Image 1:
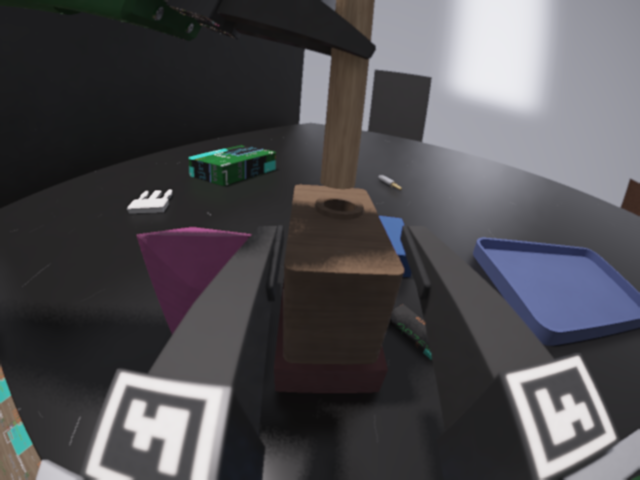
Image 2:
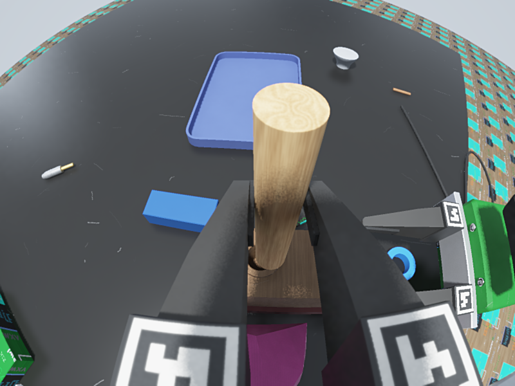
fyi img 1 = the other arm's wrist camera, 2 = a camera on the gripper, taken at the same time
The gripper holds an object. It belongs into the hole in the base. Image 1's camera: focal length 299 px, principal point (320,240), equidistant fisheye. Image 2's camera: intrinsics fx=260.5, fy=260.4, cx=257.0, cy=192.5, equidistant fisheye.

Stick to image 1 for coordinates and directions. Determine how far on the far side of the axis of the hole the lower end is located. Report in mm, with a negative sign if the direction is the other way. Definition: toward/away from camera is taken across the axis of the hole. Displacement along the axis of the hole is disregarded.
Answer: -5

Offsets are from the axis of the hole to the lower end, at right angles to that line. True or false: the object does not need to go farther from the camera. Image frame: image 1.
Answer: False

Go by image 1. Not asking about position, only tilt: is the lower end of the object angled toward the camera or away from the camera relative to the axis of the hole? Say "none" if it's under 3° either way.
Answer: none
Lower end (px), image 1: (337,183)
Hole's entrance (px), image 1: (339,204)
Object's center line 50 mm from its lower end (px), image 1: (349,64)
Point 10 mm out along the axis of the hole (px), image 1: (342,183)
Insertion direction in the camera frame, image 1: [-0.08, 0.87, 0.48]
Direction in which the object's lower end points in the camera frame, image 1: [-0.08, 0.87, 0.48]
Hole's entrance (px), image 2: (260,256)
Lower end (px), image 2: (270,255)
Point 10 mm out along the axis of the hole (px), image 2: (260,251)
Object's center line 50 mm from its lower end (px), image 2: (277,208)
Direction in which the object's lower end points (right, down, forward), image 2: [0.00, 0.52, 0.86]
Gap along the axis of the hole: 11 mm
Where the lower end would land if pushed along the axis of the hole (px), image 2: (269,261)
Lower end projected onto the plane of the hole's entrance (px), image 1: (335,208)
